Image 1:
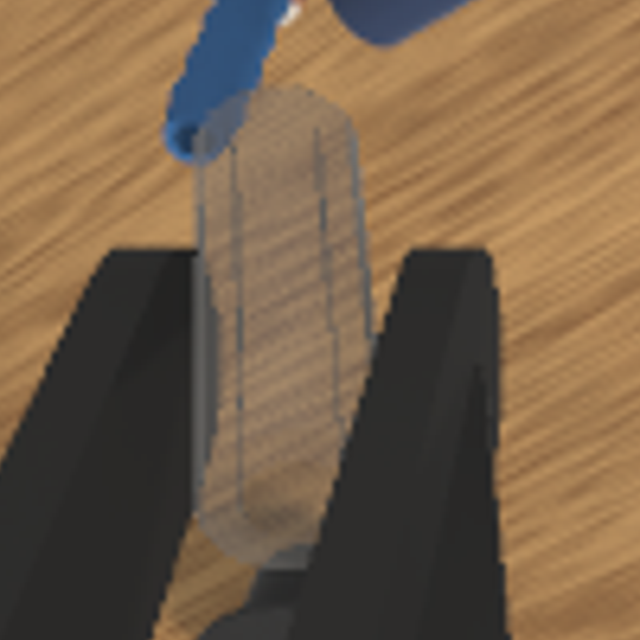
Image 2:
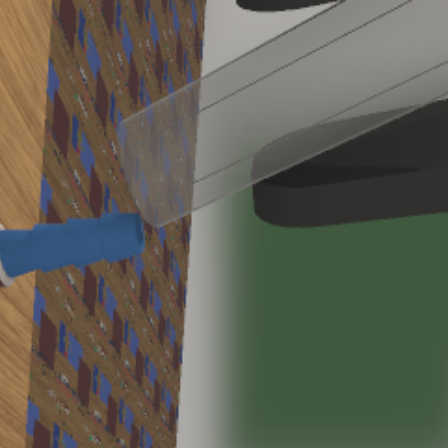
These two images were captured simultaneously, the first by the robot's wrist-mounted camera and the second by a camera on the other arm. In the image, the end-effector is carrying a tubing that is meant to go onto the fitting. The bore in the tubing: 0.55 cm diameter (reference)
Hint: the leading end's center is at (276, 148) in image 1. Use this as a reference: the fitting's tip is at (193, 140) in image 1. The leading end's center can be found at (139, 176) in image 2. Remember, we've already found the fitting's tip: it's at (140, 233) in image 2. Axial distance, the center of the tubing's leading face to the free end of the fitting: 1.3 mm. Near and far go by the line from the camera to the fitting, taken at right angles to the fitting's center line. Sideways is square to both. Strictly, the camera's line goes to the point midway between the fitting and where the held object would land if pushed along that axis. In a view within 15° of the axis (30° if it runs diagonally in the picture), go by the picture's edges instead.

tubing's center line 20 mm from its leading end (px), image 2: (322, 85)
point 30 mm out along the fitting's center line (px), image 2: (414, 190)
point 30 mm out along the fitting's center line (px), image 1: (55, 475)

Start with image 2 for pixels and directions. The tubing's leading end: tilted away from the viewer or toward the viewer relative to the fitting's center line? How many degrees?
6 degrees away

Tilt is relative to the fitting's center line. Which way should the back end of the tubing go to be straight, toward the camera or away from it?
Away from the camera, by 6°.

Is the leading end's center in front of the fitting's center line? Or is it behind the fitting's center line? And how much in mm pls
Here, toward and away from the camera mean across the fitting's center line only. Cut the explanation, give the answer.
2.4 mm in front

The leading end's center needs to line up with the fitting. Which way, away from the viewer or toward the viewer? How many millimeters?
2.4 mm away
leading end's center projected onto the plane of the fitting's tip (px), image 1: (281, 135)
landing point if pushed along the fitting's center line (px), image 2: (127, 178)

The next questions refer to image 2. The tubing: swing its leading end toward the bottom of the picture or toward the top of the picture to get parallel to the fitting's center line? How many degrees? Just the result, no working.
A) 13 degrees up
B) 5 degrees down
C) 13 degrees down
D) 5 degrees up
A

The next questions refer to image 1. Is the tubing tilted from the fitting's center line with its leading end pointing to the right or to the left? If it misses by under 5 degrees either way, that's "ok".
left

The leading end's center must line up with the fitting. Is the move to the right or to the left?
left

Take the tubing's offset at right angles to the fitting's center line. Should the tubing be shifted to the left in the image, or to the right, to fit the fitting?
It should be shifted to the left.
